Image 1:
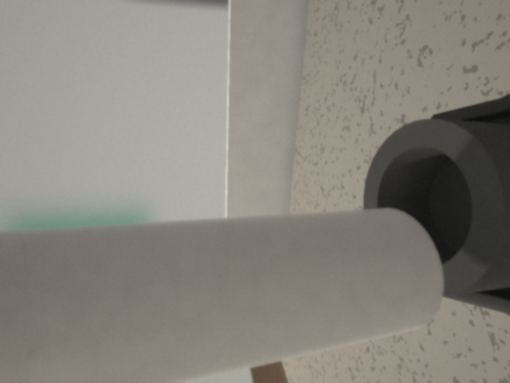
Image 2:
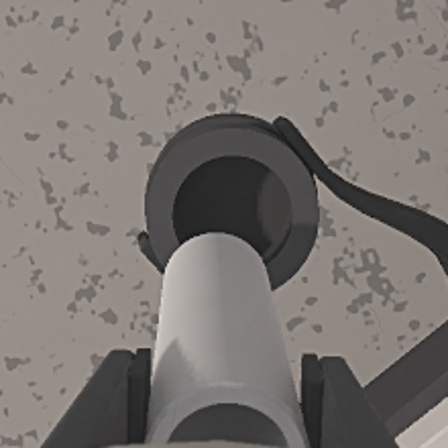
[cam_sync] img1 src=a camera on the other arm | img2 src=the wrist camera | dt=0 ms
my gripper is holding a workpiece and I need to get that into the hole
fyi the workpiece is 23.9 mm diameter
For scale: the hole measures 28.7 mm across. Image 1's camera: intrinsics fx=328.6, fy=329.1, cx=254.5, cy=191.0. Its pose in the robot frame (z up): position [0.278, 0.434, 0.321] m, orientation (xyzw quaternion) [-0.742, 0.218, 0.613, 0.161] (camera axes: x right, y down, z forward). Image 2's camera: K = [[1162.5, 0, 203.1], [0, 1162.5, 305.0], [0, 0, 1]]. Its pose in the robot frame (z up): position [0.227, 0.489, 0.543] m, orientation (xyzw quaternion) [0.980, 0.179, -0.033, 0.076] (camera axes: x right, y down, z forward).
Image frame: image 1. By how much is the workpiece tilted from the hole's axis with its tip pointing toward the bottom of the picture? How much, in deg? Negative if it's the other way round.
-1.5

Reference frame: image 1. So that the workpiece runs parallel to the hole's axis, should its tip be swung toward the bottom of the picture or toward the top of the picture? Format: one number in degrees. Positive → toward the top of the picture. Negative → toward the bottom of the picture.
-1.5

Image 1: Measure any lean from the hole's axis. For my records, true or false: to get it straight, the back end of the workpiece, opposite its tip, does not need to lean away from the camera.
False

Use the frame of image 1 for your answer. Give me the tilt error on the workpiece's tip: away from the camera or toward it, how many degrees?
Away from the camera, 2.4°

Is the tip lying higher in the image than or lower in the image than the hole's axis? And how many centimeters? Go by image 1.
lower, 1.3 cm

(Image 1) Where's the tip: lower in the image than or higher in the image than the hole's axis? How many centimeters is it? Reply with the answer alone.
lower, 1.3 cm

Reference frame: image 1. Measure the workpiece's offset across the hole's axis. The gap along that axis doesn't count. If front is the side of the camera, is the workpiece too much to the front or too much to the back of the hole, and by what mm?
Too much to the front, 6 mm.

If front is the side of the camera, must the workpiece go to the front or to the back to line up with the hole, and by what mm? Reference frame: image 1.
To the back, 6 mm.
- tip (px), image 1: (391, 267)
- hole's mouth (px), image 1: (416, 206)
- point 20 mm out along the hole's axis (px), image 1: (344, 208)
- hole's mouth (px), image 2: (232, 216)
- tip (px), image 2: (215, 284)
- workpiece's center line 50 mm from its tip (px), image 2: (219, 349)
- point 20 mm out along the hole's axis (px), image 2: (233, 228)
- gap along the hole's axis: 1.4 cm
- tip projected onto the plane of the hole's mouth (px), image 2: (215, 272)
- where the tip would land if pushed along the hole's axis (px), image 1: (446, 261)

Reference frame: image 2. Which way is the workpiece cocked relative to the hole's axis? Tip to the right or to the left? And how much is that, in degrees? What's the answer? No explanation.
left, 0.8°
